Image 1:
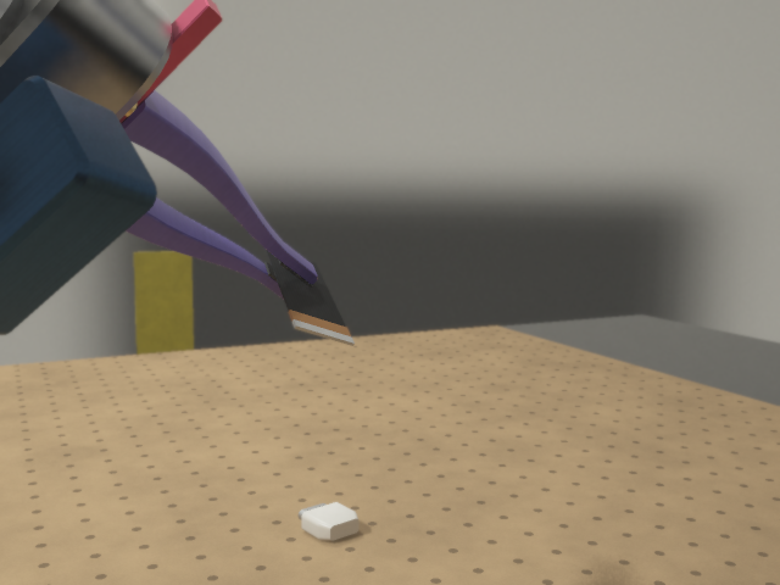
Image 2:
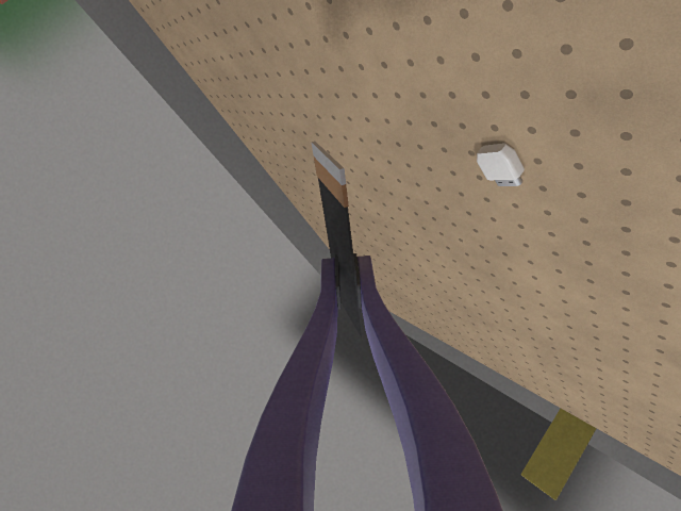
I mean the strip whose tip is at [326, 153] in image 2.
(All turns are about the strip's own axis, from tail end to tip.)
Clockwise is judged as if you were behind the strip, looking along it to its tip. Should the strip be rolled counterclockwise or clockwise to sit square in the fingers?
counterclockwise
